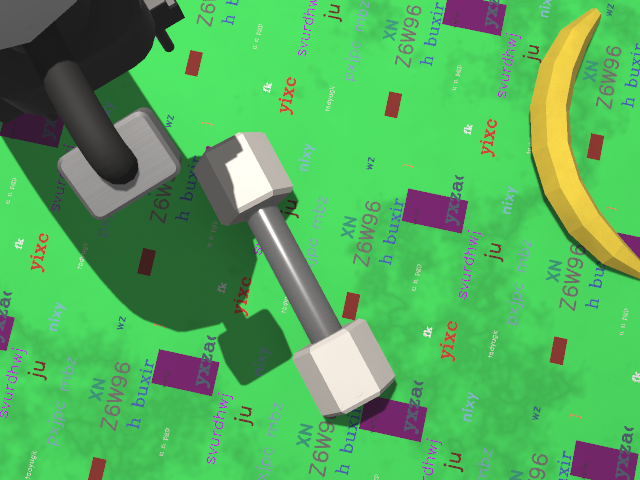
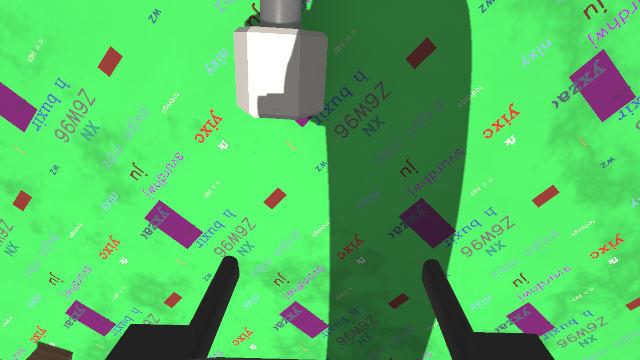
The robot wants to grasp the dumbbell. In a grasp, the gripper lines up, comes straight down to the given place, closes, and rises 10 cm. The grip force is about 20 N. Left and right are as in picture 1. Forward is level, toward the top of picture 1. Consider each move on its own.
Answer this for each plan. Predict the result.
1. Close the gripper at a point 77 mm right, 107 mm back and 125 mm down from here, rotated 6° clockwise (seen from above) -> It's held firmly, and lifts cleanly.
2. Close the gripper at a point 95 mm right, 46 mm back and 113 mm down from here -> A finger hits the dumbbell on the way in.
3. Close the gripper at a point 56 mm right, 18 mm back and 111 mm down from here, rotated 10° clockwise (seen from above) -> It slips out of the fingers as they lift.
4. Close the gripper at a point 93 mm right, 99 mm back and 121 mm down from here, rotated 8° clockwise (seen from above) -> It's held firmly, and lifts cleanly.
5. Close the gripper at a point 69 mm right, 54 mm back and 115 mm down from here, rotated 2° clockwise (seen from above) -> It slips out of the fingers as they lift.
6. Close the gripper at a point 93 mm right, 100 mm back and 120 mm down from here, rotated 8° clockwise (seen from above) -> It's held firmly, and lifts cleanly.
